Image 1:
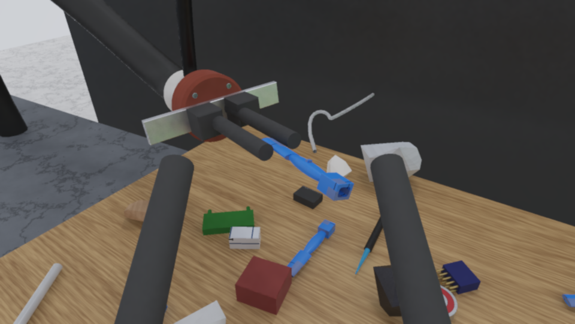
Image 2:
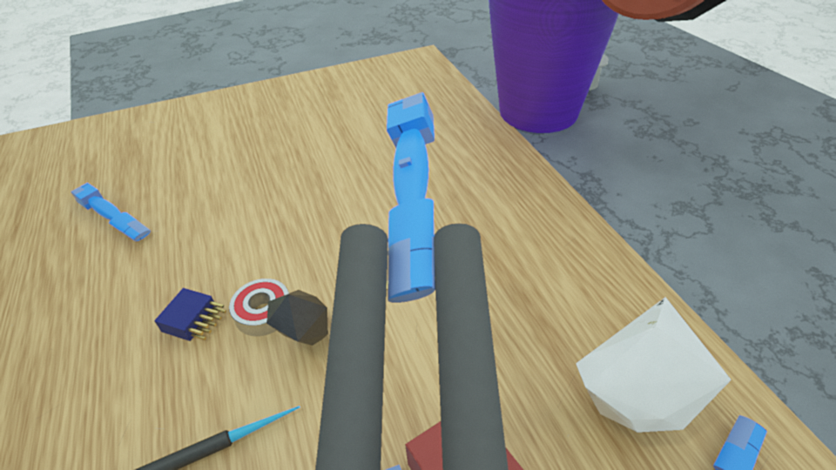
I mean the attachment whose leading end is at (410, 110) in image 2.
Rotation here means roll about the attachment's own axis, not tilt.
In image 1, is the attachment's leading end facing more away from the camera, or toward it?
Toward
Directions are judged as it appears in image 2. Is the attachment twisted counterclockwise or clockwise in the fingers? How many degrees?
22° counterclockwise
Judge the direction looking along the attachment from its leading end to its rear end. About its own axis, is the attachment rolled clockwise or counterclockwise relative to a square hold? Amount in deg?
22° clockwise
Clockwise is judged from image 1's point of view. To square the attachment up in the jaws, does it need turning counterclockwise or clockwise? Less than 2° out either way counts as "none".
Counterclockwise
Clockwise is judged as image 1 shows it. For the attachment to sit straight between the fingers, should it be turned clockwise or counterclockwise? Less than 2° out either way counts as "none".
Counterclockwise
